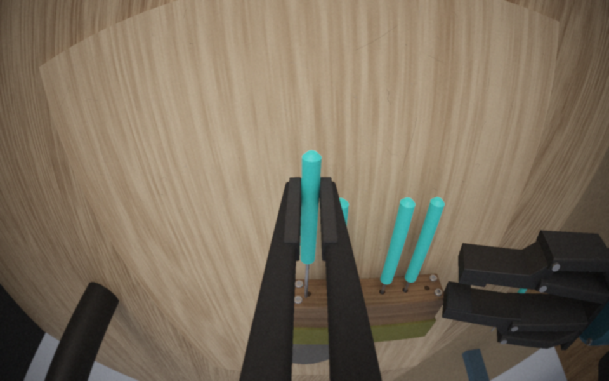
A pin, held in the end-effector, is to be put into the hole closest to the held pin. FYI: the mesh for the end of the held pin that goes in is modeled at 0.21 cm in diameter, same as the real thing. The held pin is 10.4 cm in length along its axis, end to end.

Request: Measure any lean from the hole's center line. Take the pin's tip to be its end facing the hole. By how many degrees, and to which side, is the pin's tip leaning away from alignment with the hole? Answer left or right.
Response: 3 degrees, left

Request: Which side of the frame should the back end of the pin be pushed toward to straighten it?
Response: Left

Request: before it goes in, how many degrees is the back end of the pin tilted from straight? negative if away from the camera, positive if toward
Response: +2°

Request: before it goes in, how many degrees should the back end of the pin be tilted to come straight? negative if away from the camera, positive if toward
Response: -2°

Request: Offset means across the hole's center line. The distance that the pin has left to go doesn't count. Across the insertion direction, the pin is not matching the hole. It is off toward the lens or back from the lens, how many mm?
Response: Toward the lens, 3.9 mm.

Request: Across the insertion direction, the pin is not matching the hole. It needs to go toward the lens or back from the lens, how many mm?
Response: Back from the lens, 3.9 mm.

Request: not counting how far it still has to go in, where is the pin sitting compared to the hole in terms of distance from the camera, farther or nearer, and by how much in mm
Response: nearer, 3.9 mm

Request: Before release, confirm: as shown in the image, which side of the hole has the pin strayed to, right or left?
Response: Left

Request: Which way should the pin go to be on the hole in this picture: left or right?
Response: right
